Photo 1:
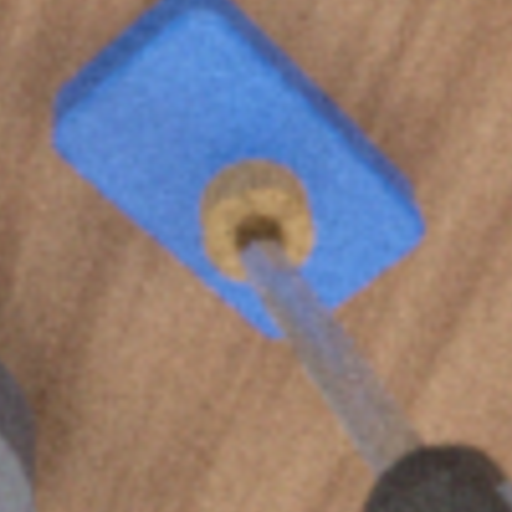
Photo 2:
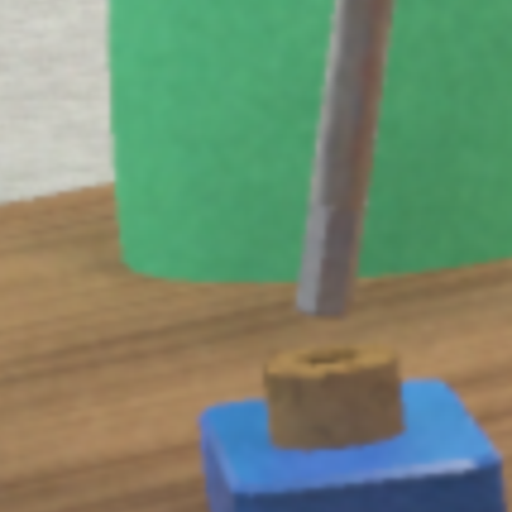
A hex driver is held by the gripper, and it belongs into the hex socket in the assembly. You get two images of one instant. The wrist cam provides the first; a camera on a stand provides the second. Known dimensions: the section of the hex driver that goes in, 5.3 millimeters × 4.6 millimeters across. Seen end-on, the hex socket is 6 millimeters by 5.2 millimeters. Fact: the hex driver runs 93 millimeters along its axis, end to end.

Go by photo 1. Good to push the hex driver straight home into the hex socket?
Not yet. Tilt the hex driver's tail end 11 degrees left and 8 degrees away from the camera, pivoting on its tip. Roll it 5 degrees clockwise, as seen from its tail end. Then push it straight in.
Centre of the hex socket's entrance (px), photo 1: (259, 239)
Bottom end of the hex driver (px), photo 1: (261, 259)
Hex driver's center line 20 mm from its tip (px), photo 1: (313, 333)
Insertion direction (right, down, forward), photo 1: [-0.08, -0.70, 0.71]
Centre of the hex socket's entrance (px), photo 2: (329, 356)
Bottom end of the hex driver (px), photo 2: (323, 314)
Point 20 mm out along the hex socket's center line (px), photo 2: (307, 136)
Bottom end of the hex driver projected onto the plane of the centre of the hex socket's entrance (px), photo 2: (327, 357)
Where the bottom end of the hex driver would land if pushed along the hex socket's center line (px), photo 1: (258, 240)
